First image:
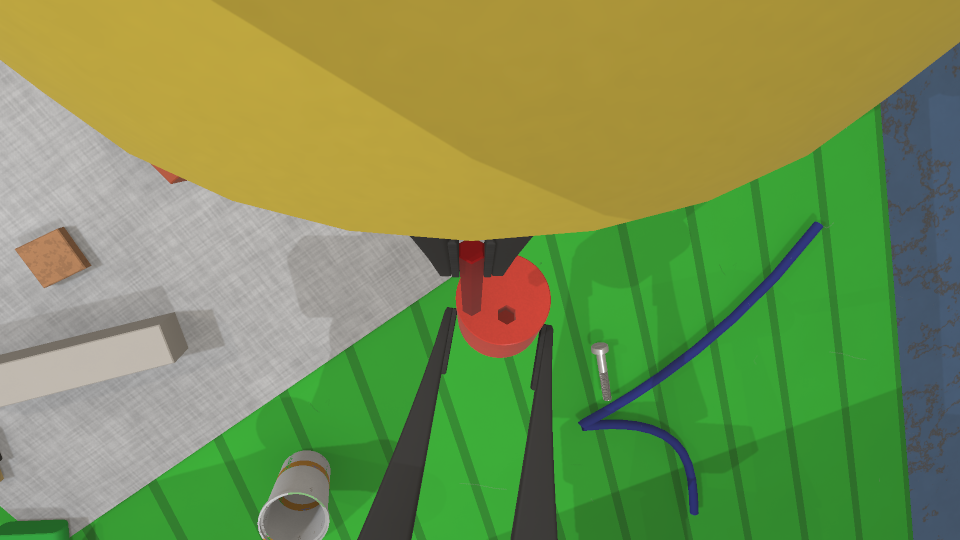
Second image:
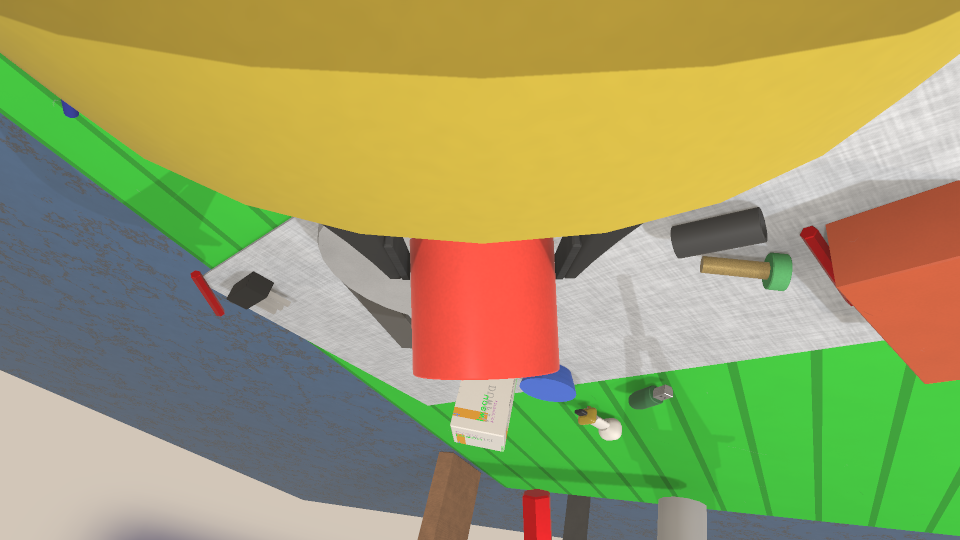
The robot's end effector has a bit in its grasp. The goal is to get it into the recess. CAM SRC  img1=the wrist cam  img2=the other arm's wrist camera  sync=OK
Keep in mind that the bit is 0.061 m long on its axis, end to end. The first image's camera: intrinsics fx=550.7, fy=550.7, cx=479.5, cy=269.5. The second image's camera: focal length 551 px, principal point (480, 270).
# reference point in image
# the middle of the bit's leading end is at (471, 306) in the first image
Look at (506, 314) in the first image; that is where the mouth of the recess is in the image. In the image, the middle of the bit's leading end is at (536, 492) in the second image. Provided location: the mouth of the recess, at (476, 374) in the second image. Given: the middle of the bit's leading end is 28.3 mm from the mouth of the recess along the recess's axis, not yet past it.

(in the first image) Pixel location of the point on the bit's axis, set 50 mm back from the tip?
(471, 263)
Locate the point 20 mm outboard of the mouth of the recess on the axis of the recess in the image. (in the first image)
(510, 303)
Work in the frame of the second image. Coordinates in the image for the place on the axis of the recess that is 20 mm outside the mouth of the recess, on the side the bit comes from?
(479, 454)
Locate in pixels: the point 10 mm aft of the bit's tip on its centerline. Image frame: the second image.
(538, 535)
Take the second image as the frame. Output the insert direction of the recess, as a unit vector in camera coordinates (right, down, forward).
[-0.03, -1.00, 0.09]
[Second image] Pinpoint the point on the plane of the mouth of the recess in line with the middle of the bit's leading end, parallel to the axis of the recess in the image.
(531, 375)
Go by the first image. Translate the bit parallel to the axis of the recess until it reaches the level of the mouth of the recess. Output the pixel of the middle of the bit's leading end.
(471, 322)
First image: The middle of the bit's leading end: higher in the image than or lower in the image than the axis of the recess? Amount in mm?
Lower, 3 mm
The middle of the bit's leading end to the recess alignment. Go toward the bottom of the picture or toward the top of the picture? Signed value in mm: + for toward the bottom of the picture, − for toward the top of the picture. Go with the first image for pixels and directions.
-3
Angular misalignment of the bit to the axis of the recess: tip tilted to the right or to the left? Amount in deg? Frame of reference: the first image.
0.0°
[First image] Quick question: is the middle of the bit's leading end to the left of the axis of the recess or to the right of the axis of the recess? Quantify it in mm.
Left, 14 mm
